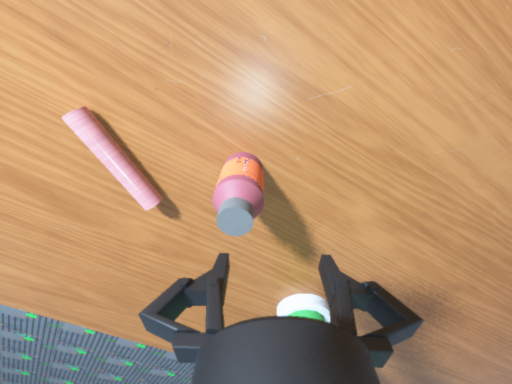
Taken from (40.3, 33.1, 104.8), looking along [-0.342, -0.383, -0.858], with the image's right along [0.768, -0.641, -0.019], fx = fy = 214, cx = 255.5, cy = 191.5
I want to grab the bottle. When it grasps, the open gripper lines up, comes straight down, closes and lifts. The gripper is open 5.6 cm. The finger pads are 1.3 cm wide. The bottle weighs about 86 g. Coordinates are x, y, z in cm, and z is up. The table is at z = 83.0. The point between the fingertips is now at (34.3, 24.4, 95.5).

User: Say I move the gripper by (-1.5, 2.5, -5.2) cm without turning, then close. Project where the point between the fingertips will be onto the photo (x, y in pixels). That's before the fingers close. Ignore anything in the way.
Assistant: (237, 202)

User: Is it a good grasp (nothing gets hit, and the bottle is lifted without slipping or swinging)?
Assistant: Yes.

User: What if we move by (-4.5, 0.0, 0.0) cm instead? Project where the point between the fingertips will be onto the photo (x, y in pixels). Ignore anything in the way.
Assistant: (222, 289)

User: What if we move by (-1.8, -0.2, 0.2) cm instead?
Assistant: (254, 277)
